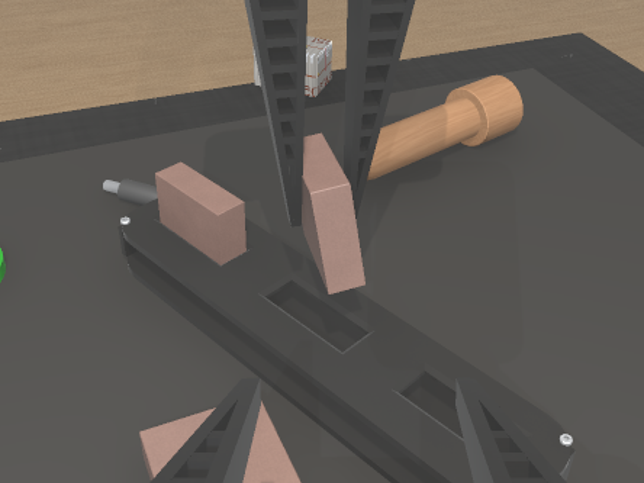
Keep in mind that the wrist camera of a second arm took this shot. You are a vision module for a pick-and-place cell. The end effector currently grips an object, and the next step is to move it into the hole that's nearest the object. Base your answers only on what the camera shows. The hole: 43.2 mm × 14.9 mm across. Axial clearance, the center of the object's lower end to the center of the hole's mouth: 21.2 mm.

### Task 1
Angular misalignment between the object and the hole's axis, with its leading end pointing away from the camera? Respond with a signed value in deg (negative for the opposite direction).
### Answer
-4
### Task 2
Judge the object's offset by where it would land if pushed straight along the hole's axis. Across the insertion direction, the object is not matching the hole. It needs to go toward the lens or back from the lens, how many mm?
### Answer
Toward the lens, 6 mm.
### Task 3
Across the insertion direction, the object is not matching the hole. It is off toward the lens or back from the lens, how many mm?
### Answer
Back from the lens, 6 mm.
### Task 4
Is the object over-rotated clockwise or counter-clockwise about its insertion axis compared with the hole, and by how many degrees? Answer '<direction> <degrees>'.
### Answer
clockwise 32
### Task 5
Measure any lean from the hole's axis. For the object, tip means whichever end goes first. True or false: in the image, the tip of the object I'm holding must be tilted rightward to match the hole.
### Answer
False
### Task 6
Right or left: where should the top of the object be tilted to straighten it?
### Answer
right
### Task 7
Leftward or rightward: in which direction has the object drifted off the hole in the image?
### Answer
Rightward
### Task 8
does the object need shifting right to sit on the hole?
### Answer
no
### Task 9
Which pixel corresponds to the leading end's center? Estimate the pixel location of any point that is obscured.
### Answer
x=333, y=259
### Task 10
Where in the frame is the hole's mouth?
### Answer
x=315, y=311
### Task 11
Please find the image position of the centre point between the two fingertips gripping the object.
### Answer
x=322, y=218
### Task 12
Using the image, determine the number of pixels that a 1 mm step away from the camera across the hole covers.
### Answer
1.7
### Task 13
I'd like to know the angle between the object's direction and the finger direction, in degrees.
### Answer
10°
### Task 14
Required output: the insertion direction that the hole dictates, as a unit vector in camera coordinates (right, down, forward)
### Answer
[-0.05, 0.81, 0.58]
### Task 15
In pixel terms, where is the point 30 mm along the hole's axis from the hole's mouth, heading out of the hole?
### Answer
x=317, y=250
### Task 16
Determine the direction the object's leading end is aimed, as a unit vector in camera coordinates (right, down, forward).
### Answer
[0.13, 0.84, 0.53]
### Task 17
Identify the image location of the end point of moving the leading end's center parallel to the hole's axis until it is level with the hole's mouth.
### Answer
x=331, y=300
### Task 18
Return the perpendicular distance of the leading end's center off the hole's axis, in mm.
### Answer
9 mm
